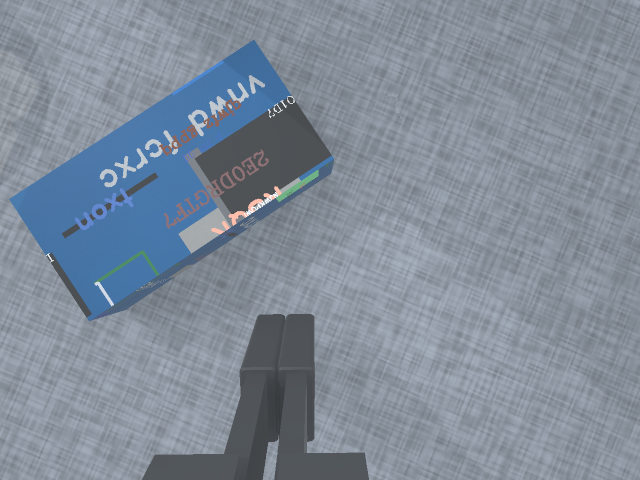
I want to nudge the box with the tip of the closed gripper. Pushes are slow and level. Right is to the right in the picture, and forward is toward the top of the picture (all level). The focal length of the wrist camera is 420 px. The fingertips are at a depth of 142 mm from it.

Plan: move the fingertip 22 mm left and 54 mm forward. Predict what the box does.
It slides, and turns counterclockwise by about 25° (seen from above).

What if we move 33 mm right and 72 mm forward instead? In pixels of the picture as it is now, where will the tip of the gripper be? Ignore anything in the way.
[382, 131]

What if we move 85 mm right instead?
[536, 343]

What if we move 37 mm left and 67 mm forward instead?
[179, 147]
